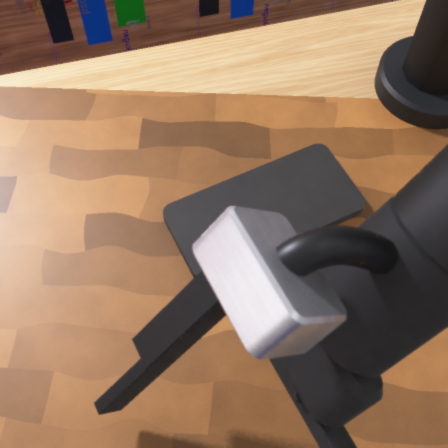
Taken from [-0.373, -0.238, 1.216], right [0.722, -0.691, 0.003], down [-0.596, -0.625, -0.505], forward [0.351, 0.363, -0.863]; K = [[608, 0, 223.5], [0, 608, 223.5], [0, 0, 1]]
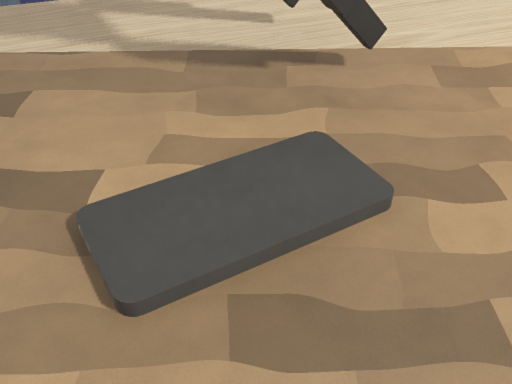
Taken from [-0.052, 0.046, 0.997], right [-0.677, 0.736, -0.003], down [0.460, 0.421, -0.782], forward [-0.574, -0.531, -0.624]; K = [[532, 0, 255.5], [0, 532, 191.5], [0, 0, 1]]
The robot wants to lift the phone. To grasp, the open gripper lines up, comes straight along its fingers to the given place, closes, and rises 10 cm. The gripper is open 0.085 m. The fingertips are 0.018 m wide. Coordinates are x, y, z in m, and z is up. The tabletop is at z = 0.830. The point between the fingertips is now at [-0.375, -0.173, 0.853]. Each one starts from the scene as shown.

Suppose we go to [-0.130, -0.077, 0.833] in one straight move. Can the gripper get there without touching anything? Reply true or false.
false

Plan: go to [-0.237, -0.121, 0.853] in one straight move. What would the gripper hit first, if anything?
Nothing

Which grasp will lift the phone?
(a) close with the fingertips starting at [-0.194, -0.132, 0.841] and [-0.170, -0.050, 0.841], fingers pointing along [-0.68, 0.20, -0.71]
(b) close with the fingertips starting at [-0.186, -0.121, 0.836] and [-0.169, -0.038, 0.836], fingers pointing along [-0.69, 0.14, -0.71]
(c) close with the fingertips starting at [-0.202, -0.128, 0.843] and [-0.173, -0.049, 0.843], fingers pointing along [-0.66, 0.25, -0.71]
(a)
